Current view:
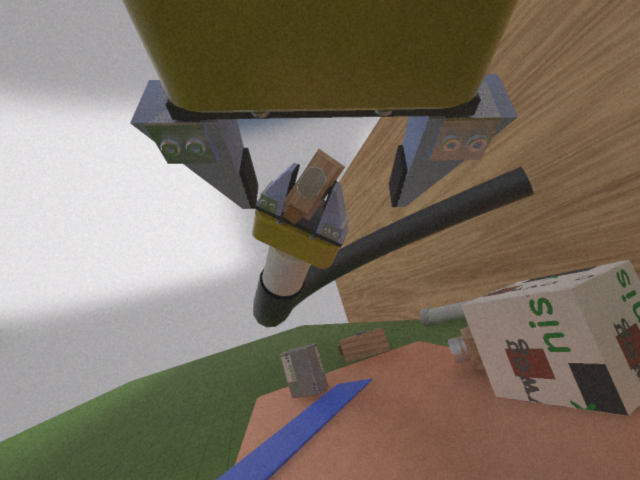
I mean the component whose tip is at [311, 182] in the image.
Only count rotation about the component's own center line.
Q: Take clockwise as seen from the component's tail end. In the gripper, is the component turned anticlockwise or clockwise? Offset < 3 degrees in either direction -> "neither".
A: anticlockwise

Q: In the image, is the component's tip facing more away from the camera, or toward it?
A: toward

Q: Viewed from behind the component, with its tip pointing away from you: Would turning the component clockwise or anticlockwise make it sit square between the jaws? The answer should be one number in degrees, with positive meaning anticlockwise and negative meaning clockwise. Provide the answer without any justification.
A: -10

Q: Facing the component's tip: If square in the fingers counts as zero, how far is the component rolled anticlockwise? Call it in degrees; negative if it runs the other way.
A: -10
